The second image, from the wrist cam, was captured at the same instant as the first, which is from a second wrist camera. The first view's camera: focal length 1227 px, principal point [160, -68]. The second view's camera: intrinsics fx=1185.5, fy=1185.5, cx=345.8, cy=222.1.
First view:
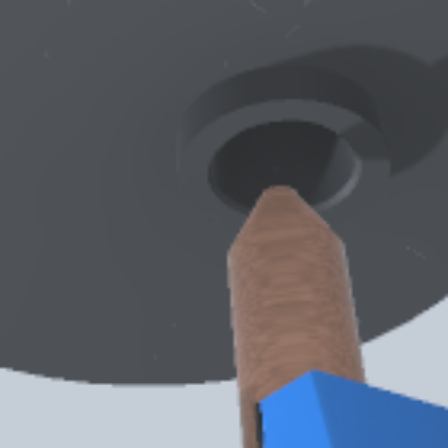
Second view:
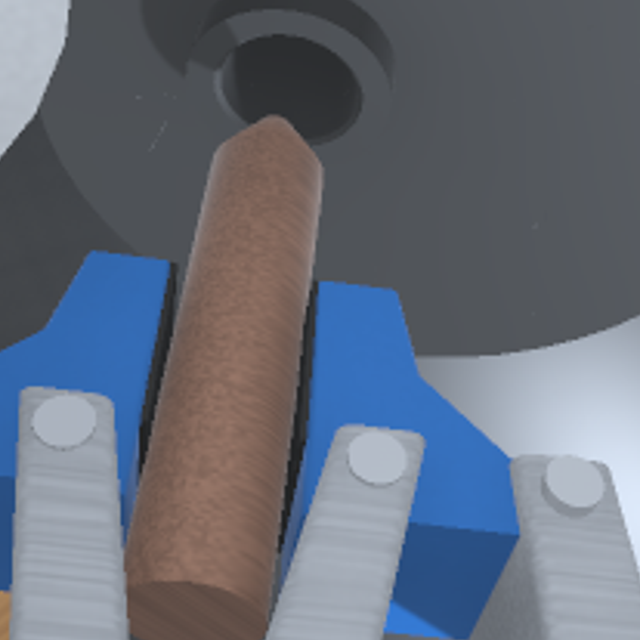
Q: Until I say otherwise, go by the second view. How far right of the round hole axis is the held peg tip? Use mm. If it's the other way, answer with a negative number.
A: -0.4
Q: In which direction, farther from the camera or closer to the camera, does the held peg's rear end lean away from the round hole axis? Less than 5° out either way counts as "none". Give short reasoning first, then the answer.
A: Tip at [275, 128]
50 mm back along its center line: [201, 551]
If it were straight, that would be at [166, 562]
The difference has a component of 16.1 px closer to the camera
At about 5.51 px/mm, that's 16.1 / 5.51 = 2.9 mm
Its rear end leans asin(2.9 / 50) = 3° that way, so its tip points farther from the camera
=> none
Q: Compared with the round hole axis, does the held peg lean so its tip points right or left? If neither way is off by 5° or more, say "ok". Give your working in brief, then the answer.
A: Tip at [275, 128]
50 mm back along its center line: [201, 551]
If it were straight, that would be at [166, 562]
The difference has a component of 31.1 px right
At about 12.78 px/mm, that's 31.1 / 12.78 = 2.4 mm
Its rear end leans asin(2.4 / 50) = 3° that way, so its tip points left
=> ok
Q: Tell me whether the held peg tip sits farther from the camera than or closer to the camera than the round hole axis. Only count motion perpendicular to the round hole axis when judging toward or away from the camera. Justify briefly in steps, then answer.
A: The second view: tip at [275, 128], round hole at [288, 92]
The first view: tip at [278, 195], round hole at [284, 172]
Let g be the gap along the axis, d the offset away from the second view's camera, and s the offset to the right in the second view
s ≈ -0.4 mm
In the second view it looks 4.0 mm out along the axis: 0.68 g + 0.73 d = 4.0
In the first view it looks 2.3 mm out along the axis: 0.78 g - 0.45 d + 0.44 s = 2.3
Solving: g = 4.1 mm, d = 1.6 mm
=> farther
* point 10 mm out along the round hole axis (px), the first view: [293, 250]
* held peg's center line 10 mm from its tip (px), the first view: [289, 282]
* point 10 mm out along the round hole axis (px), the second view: [272, 157]
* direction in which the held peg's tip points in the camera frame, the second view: [0.07, -0.71, 0.70]
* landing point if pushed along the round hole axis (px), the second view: [281, 102]
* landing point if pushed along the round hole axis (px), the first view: [275, 164]
